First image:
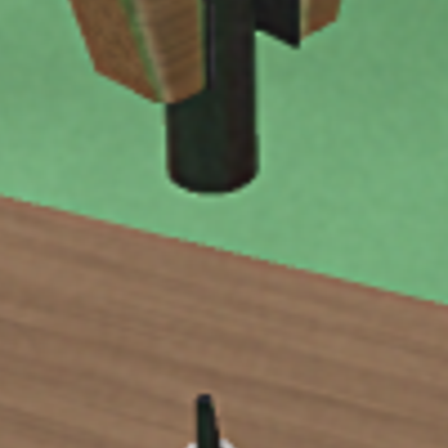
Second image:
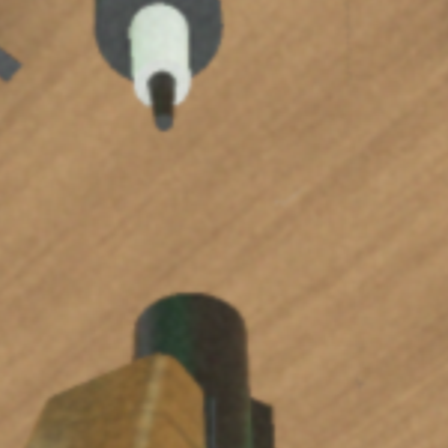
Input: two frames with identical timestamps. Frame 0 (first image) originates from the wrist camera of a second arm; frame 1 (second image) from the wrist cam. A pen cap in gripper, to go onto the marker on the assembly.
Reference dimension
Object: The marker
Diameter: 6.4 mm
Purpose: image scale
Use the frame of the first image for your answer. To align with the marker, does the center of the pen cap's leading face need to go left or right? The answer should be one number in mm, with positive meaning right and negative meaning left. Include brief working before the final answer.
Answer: Leading end at (213, 171), marker at (203, 398)
Gap along the axis ≈ 28.0 mm
Pushed straight on, it lands at (234, 385)
Its miss has a component of 31.5 px right
Scale that way ≈ 8.83 px/mm
Offset = 31.5 / 8.83 = 3.6 mm
Final answer: -3.6
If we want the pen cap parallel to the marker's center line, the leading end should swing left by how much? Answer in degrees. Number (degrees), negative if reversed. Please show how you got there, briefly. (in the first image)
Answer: Leading end at (213, 171)
10 mm back along its center line: (210, 90)
If it were straight, that would be at (205, 89)
The difference has a component of 5.0 px right
At about 9.55 px/mm, that's 5.0 / 9.55 = 0.5 mm
Its back end leans asin(0.5 / 10) = 3° that way, so its leading end points left
Final answer: -3
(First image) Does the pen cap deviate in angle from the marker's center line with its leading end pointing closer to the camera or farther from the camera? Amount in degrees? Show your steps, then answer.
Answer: If it were straight, the pen cap would be seen about 60° from end-on
It's seen about 58° from end-on
Its back end leans 60 - 58 = 2° closer to the camera, so its leading end points farther from the camera
Final answer: farther, 2°
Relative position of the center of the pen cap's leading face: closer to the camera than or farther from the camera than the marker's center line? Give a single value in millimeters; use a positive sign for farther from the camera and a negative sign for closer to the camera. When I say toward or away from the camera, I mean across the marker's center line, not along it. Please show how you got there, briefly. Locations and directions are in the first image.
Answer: The first image: leading end at (213, 171), marker at (203, 398)
The second image: leading end at (190, 333), marker at (164, 123)
Let g be the gap along the axis, d the offset away from the first image's camera, and s the offset to the right in the first image
s ≈ 3.6 mm
In the first image it looks 24.1 mm out along the axis: 0.82 g + 0.57 d = 24.1
In the second image it looks 1.2 mm across the axis (right is positive): 0.98 d - 0.22 s = 1.2
Solving: g = 28.0 mm, d = 2.0 mm
Final answer: 2.0
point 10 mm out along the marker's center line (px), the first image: (196, 325)
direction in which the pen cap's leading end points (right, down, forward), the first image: [0.01, 0.80, 0.60]
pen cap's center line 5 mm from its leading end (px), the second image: (190, 373)
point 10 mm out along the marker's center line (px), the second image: (167, 179)
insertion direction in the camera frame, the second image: [-0.04, -0.69, 0.72]
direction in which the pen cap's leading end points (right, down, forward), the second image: [0.00, -0.73, 0.69]
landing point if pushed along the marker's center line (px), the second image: (178, 156)
